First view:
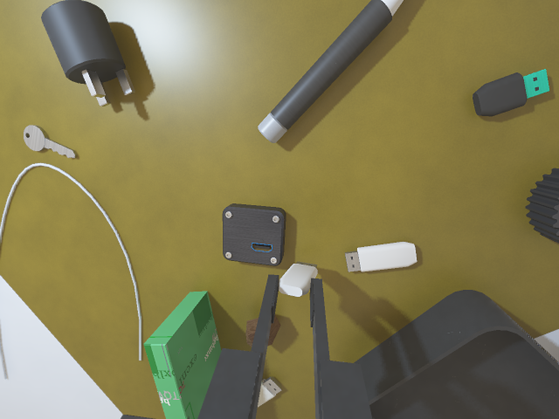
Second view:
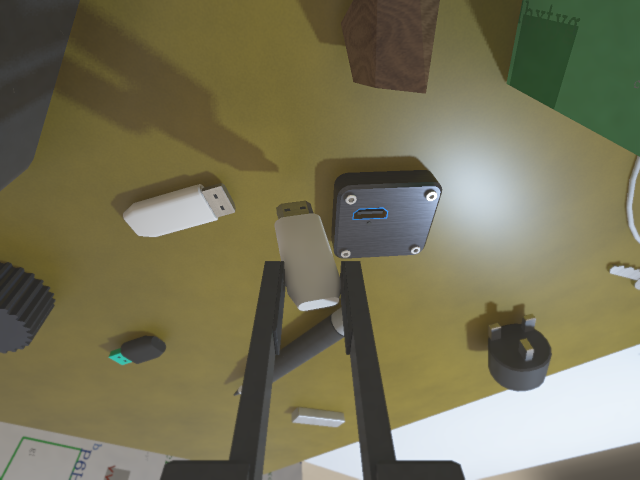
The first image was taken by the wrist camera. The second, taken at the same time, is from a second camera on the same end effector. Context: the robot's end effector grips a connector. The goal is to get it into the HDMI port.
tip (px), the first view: (307, 265)
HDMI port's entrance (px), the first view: (261, 247)
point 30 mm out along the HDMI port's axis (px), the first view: (250, 265)
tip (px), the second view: (293, 205)
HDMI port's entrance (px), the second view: (370, 213)
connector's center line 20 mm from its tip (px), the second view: (302, 242)
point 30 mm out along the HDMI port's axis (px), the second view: (388, 262)
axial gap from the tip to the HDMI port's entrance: 3.4 mm
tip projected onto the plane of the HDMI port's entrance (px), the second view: (293, 201)
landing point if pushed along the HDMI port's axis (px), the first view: (307, 263)

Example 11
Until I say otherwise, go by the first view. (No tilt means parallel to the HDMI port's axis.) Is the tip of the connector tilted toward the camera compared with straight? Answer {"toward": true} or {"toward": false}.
{"toward": false}

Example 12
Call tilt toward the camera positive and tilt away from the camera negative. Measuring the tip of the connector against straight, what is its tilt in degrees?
-5.3°

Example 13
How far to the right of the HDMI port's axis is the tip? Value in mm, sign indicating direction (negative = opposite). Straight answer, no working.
34.4

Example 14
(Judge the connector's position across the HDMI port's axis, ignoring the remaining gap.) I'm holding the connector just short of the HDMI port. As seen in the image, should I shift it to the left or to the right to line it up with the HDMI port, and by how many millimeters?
To the left, 34.4 mm

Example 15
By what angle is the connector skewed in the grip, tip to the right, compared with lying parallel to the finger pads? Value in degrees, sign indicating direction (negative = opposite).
12.4

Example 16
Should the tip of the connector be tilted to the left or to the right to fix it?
The tip should be tilted to the left.

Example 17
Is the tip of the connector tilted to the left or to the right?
The tip is tilted to the right.

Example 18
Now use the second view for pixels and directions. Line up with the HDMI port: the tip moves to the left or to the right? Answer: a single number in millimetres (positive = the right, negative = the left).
30.8

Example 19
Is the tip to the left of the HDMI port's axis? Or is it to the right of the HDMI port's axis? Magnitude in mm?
left, 30.8 mm
